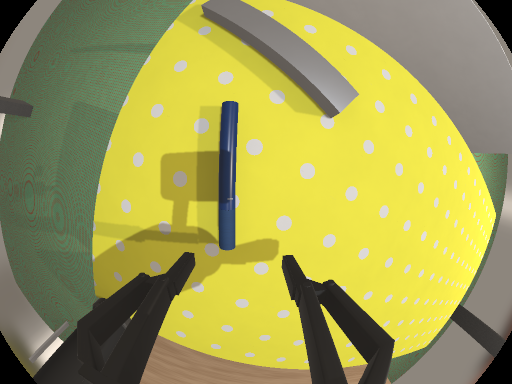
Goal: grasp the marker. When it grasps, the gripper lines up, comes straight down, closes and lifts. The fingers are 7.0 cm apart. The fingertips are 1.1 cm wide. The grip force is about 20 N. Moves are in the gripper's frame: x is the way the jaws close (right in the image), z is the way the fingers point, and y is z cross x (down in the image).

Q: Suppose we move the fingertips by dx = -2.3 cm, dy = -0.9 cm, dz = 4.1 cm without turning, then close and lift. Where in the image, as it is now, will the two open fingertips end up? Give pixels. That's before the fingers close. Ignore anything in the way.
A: [184, 230] and [252, 233]

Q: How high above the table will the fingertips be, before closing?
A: 0.6 cm

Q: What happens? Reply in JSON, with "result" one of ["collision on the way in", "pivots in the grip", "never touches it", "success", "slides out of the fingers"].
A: {"result": "success"}

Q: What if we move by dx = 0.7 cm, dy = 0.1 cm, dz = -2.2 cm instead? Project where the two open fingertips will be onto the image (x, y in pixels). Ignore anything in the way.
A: [196, 275] and [296, 277]
